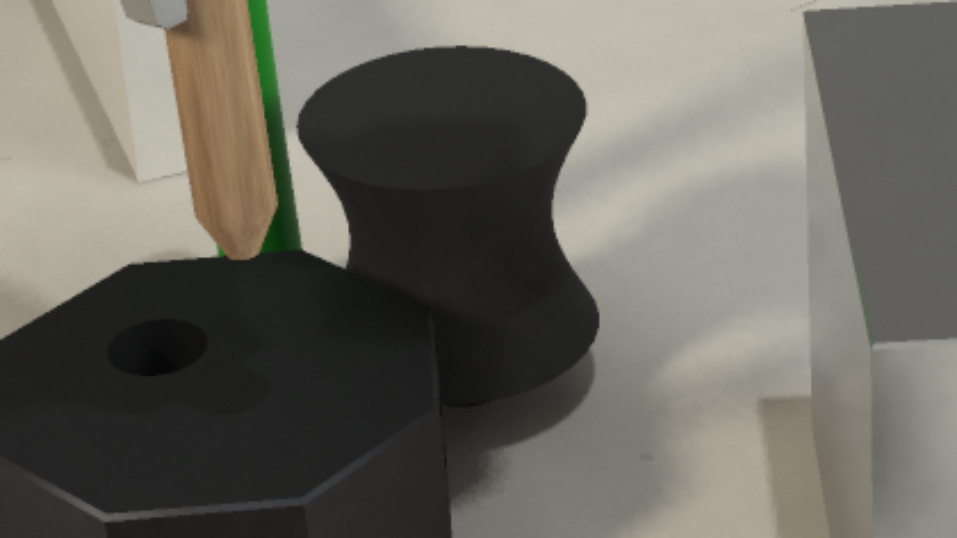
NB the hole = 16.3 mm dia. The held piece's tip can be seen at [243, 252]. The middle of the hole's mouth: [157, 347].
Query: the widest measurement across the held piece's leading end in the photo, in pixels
33
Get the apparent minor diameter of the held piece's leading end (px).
15
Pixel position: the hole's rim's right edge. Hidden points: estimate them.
[207, 340]
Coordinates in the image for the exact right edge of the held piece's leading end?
[259, 249]
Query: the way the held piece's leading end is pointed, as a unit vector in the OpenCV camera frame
[0.11, 0.90, 0.41]
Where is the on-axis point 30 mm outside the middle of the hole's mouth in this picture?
[134, 187]
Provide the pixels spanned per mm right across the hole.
6.2
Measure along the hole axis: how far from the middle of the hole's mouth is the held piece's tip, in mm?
28.3 mm
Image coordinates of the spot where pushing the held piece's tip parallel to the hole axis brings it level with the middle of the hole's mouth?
[262, 406]
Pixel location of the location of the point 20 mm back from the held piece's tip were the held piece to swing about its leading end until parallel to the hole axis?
[228, 137]
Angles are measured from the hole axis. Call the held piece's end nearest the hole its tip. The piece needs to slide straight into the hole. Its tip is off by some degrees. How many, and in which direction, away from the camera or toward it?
4 degrees, toward the camera.
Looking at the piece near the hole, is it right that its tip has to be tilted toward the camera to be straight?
No
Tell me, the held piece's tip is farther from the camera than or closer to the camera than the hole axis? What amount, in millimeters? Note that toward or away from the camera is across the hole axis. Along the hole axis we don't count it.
21.0 mm closer
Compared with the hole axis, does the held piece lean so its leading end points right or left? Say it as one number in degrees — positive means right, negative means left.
2
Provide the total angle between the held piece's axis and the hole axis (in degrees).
5
